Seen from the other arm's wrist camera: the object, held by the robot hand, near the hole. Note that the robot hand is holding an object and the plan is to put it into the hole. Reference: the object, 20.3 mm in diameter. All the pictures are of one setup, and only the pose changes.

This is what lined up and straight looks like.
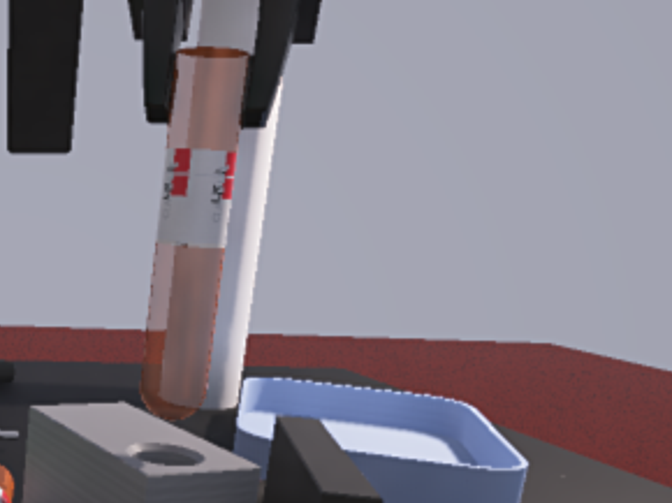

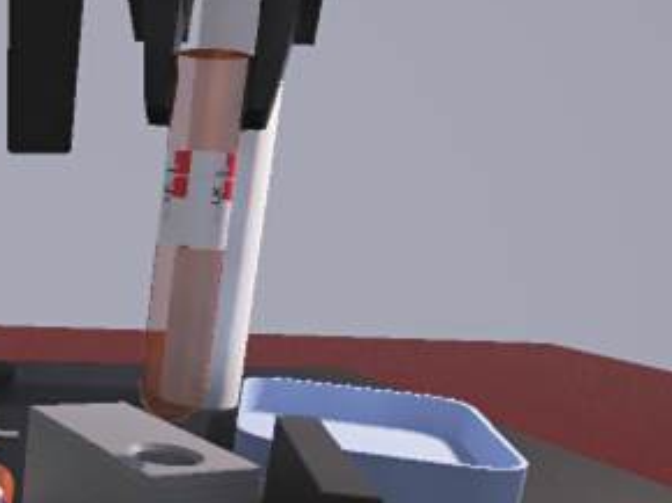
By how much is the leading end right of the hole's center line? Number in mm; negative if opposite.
-0.1

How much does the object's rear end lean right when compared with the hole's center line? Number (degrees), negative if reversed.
0

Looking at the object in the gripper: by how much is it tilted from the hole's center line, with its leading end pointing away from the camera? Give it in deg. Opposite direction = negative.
0
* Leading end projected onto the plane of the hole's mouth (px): [165, 454]
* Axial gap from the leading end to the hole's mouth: 11.2 mm

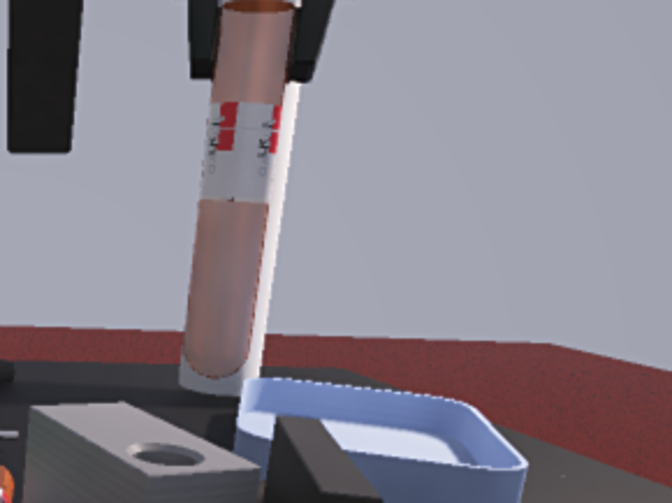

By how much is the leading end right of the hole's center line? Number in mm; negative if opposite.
11.5

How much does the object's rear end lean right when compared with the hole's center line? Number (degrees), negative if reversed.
0

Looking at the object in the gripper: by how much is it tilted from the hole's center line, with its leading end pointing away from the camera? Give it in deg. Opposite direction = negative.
0
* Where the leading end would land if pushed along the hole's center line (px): [202, 454]
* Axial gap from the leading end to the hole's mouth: 25.1 mm

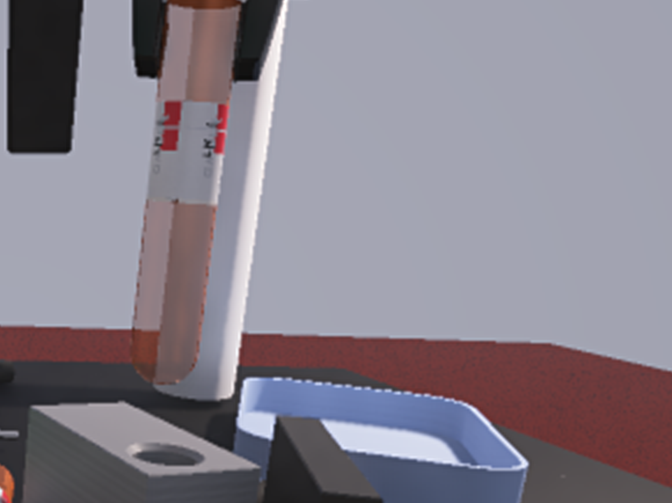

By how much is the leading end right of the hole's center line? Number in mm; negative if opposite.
-4.0

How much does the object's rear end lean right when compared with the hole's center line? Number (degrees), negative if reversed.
0

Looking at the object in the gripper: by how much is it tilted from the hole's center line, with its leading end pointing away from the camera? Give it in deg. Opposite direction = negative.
0
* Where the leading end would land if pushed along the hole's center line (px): [152, 457]
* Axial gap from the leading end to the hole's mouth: 23.7 mm

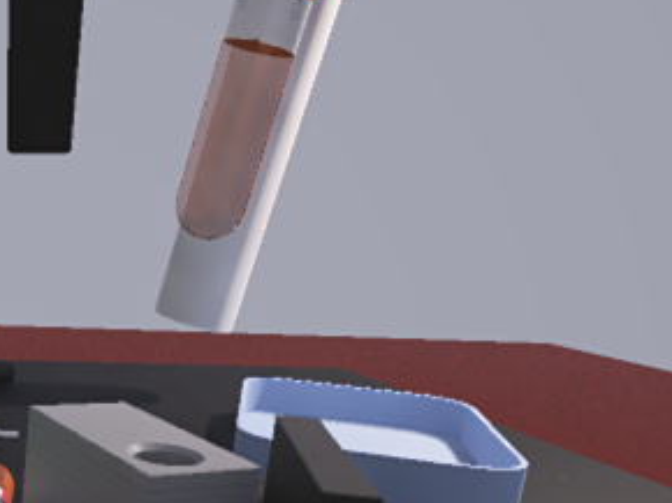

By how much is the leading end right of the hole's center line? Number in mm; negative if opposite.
2.8

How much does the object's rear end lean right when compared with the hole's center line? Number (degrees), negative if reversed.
10

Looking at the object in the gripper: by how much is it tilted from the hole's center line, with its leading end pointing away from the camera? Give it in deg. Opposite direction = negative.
1
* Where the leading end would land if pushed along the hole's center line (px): [174, 455]
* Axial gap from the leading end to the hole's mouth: 67.7 mm

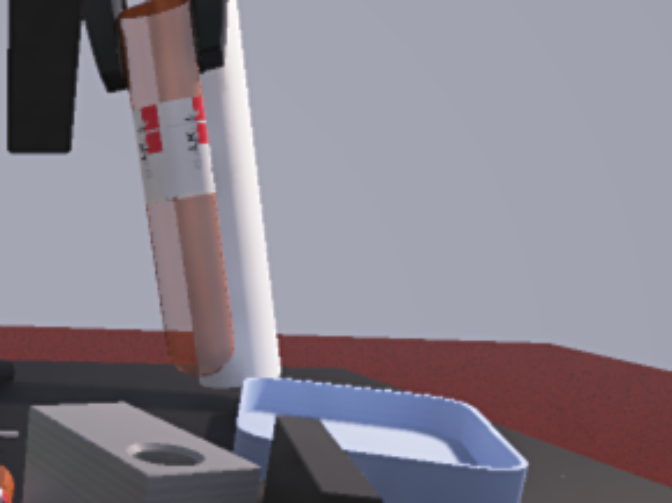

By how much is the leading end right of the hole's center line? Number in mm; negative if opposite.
9.0

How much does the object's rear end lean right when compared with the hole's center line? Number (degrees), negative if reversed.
-15
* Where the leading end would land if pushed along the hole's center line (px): [194, 457]
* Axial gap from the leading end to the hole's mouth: 26.5 mm

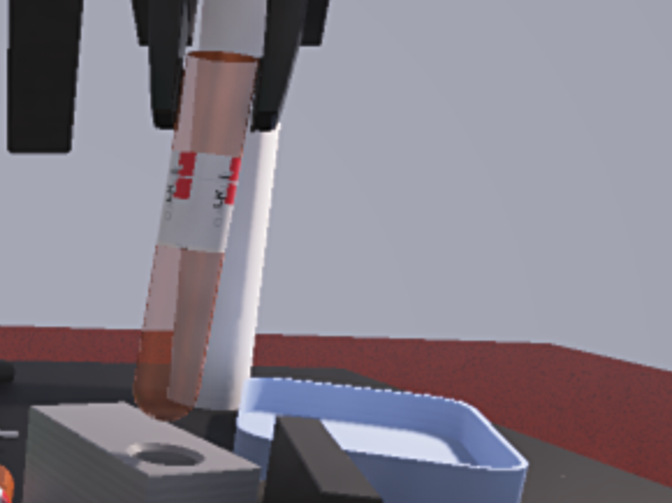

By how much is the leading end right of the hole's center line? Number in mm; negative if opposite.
-2.7

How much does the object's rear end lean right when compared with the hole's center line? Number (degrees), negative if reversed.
3

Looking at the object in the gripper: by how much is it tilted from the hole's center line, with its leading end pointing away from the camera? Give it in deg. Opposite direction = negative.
0
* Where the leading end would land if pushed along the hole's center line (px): [156, 452]
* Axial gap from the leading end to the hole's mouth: 10.8 mm

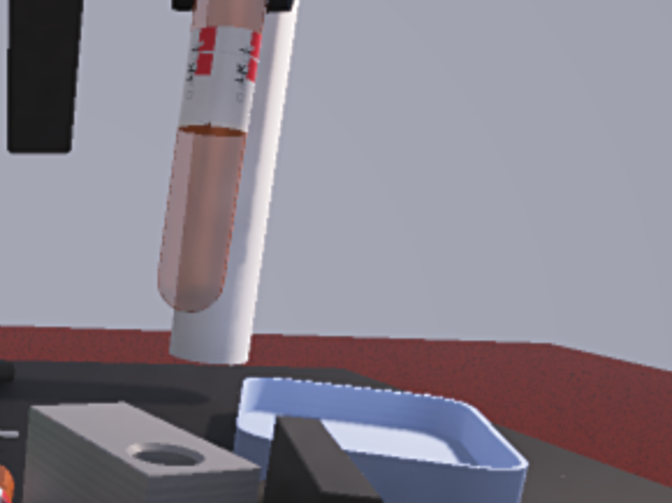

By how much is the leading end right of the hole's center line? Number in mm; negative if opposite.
1.1

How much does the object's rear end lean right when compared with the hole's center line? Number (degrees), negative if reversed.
1

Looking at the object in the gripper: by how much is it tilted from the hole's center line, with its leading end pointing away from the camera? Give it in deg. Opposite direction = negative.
-4
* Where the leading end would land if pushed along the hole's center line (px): [169, 451]
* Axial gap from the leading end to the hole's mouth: 44.9 mm
